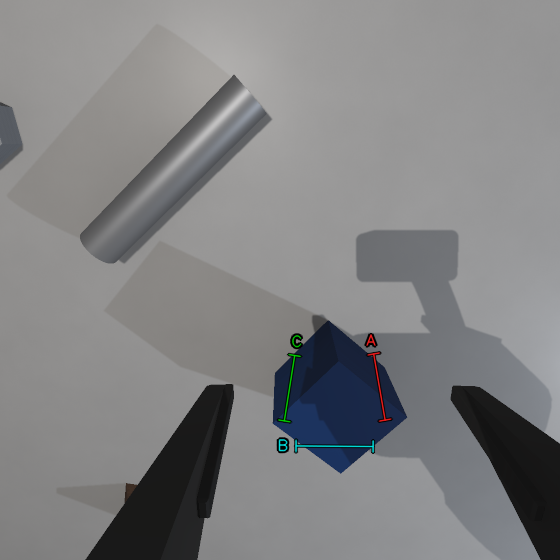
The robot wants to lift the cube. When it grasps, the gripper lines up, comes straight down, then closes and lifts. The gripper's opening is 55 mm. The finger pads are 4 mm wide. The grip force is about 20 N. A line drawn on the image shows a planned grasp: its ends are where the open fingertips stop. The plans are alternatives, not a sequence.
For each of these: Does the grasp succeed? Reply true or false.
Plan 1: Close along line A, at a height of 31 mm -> false
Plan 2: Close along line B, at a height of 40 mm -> false
